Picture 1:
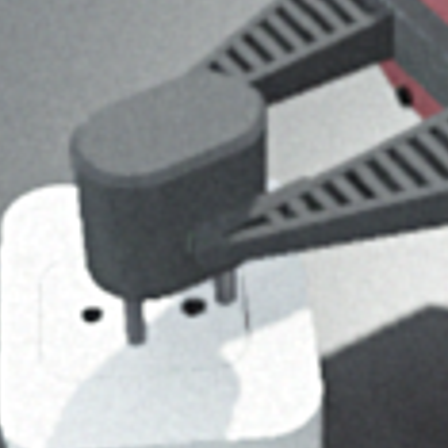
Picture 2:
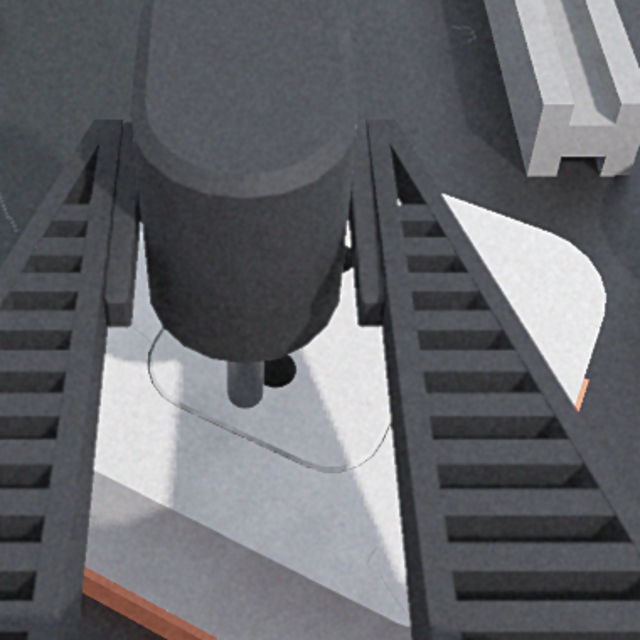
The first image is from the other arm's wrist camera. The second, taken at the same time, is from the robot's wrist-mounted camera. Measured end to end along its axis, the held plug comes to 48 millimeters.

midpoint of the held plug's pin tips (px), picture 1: [181, 319]
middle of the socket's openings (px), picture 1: [142, 310]
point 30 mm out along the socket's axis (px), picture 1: [129, 196]
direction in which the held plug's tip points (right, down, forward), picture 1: [-0.01, 0.64, 0.77]
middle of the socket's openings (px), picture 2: [307, 311]
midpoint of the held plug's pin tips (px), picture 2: [245, 325]
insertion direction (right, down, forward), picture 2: [0.01, 0.75, 0.66]
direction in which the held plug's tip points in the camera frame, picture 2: [0.00, 0.74, 0.68]
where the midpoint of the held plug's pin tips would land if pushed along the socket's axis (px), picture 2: [245, 337]
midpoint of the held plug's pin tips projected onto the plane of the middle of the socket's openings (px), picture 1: [182, 329]
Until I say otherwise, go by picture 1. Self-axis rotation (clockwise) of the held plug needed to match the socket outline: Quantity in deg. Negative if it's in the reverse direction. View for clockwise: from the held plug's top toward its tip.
27
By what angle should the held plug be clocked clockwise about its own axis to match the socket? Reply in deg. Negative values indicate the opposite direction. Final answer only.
27
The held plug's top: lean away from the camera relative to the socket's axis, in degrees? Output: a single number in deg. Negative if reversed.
1
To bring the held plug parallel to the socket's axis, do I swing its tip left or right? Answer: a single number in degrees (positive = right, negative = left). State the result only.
1
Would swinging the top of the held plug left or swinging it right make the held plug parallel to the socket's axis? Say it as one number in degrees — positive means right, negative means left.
-1
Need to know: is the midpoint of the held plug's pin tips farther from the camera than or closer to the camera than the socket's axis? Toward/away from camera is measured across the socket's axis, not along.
closer
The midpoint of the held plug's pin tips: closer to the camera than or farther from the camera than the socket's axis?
closer
